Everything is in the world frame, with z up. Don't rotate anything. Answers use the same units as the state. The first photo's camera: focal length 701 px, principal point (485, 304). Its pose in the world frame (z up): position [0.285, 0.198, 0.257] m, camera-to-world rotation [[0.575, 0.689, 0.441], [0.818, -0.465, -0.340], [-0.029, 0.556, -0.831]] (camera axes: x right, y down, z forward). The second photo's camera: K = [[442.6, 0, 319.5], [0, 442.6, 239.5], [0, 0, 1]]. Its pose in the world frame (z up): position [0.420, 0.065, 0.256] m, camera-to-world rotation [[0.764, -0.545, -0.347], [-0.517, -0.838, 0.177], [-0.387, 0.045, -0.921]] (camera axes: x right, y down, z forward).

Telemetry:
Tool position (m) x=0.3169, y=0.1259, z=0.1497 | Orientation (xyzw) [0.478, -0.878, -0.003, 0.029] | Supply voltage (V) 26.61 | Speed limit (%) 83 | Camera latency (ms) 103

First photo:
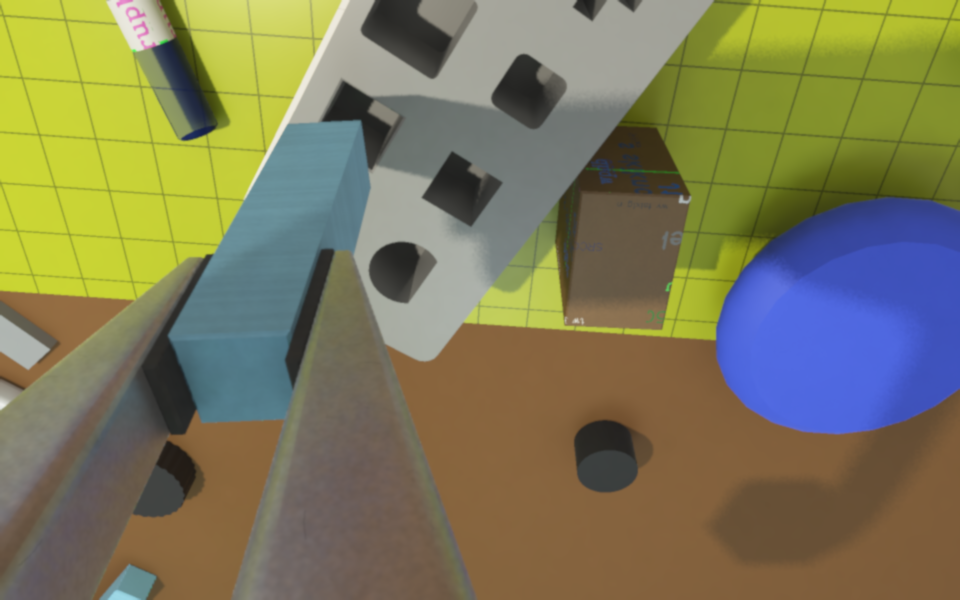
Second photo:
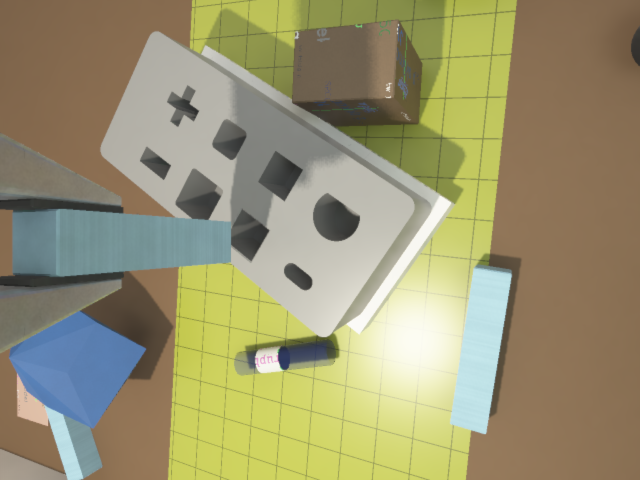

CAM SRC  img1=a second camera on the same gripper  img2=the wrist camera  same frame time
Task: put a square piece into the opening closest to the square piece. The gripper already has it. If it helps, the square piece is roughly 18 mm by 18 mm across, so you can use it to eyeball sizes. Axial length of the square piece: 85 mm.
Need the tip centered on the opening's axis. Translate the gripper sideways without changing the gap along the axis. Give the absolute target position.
x=0.3193, y=0.1270, z=0.1497
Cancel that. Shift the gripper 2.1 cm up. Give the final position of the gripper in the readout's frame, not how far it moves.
x=0.3169, y=0.1259, z=0.1707
